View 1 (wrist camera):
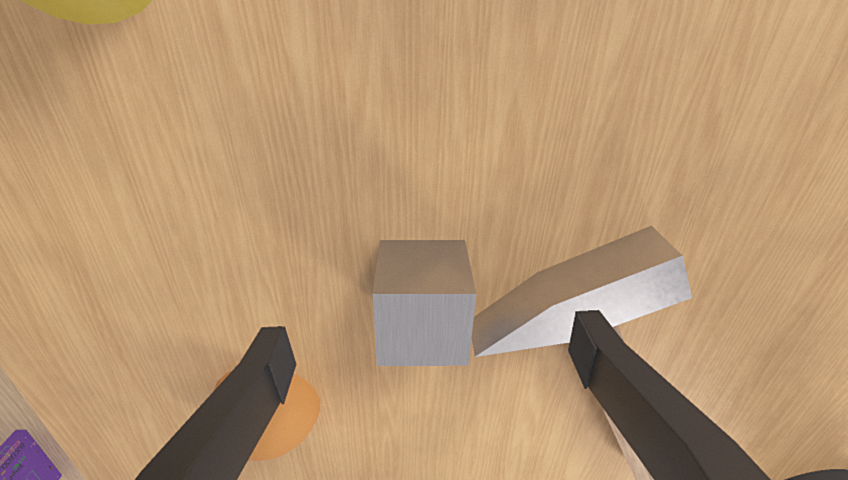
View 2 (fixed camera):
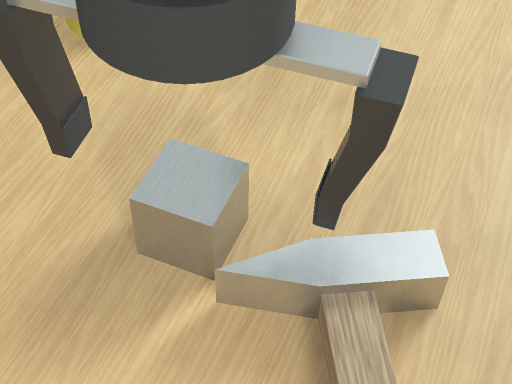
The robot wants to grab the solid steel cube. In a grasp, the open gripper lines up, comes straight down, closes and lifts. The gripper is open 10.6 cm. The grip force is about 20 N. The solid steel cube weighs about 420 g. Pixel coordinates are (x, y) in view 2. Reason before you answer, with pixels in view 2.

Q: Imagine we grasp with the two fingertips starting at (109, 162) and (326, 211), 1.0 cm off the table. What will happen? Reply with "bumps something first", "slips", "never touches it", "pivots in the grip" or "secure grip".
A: Way in: clear.
The fingers overlap it by 2.8 cm from their tips.
Width at the pads: 3.8 cm
Once gripped, the pads press on it head-on.
Weight: about 420 g
Center of mass: (192, 209), 1.8 cm horizontally from the middle of where it's gripped
The pads can hold that.
Answer: secure grip
